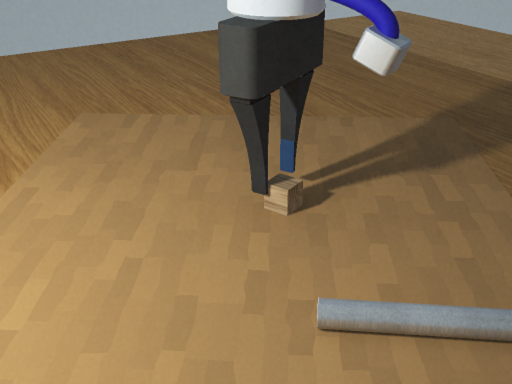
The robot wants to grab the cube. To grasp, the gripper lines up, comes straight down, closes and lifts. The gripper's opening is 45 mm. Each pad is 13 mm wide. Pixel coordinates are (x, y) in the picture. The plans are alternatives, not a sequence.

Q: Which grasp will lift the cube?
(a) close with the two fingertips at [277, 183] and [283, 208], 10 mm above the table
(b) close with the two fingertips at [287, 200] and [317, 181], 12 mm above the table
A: (a)

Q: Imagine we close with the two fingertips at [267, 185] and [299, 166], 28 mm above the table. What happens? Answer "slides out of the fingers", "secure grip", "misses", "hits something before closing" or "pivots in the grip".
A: misses

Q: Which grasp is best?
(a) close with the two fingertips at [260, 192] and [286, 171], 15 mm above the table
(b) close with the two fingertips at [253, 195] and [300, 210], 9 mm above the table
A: (b)

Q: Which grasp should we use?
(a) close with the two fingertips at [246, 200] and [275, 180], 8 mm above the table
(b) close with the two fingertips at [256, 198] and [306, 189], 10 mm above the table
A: (b)
